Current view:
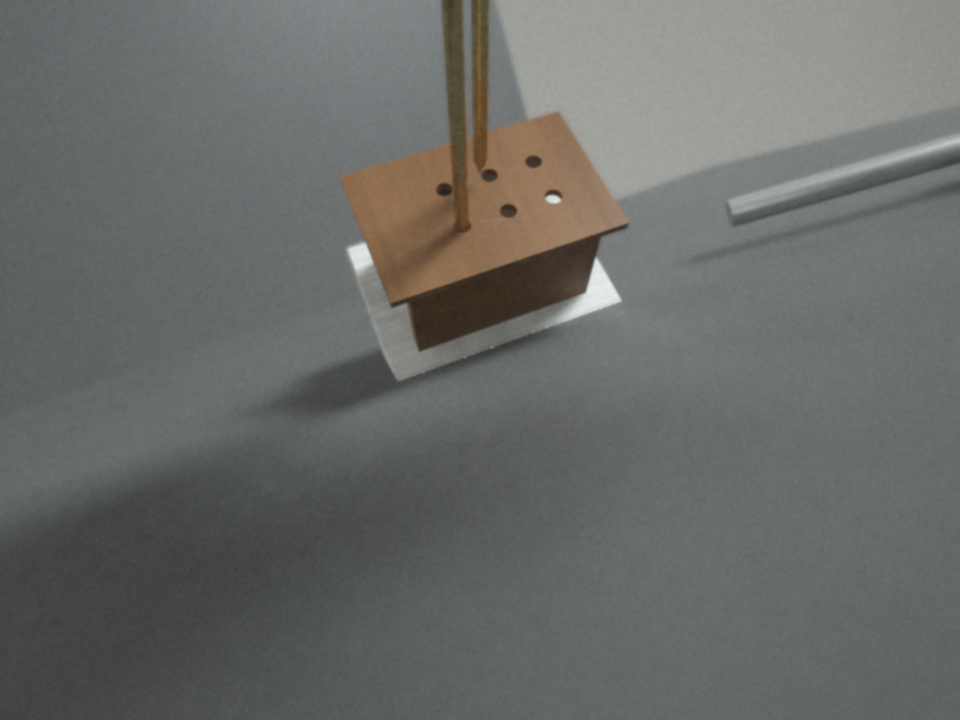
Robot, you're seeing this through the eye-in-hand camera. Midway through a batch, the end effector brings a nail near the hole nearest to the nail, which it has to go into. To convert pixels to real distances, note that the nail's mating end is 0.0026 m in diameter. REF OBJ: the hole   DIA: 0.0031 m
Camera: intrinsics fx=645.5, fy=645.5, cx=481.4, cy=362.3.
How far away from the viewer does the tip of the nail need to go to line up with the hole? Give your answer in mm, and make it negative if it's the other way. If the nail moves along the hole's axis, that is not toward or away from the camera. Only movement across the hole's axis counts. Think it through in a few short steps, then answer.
Leading end at (480, 173), hole at (489, 175)
Gap along the axis ≈ 2.0 mm
Pushed straight in, it lands at (480, 181)
Its miss has a component of 5.7 px toward the viewer
Scale that way ≈ 4.28 px/mm
Offset = 5.7 / 4.28 = 1.3 mm
Answer: 1.3
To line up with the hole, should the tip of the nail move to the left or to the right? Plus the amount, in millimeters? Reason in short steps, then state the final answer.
Leading end at (480, 173), hole at (489, 175)
Gap along the axis ≈ 2.0 mm
Pushed straight in, it lands at (480, 181)
Its miss has a component of 9.4 px to the left
Scale that way ≈ 5.54 px/mm
Offset = 9.4 / 5.54 = 1.7 mm
Answer: Right, 1.7 mm
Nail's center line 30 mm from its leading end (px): (480, 17)
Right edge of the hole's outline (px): (498, 175)
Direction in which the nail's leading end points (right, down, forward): [0.00, 0.44, 0.90]
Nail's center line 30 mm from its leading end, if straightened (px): (479, 17)
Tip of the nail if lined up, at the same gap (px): (489, 167)
